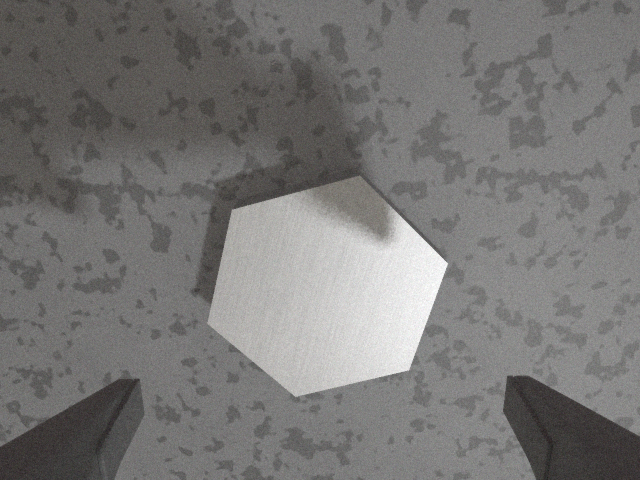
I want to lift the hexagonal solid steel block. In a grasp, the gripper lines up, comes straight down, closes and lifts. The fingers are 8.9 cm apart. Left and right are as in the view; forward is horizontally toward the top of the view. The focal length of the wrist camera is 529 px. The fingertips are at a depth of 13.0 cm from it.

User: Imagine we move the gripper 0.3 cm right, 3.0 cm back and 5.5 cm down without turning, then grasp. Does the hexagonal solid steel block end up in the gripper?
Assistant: No.

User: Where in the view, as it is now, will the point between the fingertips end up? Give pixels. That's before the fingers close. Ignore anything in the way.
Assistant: (331, 374)

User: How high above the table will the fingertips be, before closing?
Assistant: 1.0 cm
